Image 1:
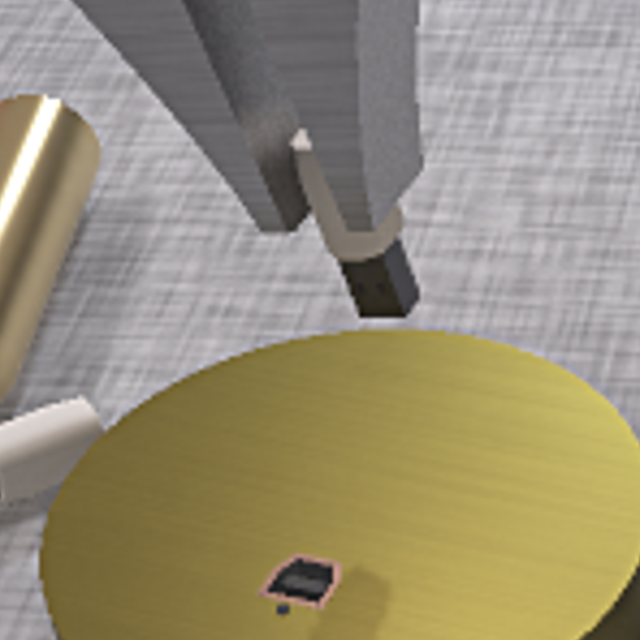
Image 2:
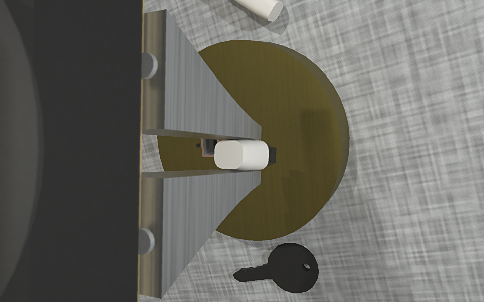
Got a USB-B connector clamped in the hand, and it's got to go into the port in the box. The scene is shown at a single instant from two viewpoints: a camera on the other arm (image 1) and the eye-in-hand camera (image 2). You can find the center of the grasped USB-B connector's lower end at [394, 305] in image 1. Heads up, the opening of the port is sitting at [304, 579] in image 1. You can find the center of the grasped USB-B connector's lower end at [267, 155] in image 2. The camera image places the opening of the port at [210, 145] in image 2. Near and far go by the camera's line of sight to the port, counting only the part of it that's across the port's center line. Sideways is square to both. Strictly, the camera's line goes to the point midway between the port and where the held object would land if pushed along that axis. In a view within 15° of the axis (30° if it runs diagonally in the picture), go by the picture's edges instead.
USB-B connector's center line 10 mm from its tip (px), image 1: [372, 250]
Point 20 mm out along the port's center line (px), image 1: [282, 475]
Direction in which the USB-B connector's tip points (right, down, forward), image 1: [0.24, 0.77, 0.59]
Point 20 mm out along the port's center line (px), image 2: [186, 154]
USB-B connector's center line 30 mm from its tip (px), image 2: [229, 154]
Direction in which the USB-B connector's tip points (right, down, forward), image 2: [0.44, 0.01, 0.90]
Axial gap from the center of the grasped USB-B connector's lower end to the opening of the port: 22.1 mm
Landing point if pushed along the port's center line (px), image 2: [287, 144]
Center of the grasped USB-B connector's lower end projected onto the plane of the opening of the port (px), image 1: [411, 419]

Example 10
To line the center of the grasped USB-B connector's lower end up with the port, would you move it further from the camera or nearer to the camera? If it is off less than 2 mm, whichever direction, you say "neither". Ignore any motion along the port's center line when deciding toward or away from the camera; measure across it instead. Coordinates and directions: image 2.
Further

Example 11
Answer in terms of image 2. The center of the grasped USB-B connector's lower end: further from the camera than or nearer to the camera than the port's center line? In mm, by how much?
Nearer, 35.9 mm

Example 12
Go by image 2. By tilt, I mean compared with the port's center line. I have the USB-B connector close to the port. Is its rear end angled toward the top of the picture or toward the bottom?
Top

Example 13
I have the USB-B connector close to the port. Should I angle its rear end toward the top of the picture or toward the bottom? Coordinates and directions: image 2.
Bottom

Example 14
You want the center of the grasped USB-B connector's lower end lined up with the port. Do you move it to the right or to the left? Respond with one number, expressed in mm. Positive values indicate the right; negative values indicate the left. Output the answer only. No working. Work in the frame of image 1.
-19.9

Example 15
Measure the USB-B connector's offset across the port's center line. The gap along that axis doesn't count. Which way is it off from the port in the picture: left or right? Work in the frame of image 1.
Right

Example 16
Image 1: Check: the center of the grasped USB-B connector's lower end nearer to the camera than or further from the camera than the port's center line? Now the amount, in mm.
Further, 32.6 mm

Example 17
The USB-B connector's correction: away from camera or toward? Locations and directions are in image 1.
Toward the camera.

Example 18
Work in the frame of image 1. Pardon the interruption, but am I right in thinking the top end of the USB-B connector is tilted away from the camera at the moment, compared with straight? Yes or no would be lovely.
Yes

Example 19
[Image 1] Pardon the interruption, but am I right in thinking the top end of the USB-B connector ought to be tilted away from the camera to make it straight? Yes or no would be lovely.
No
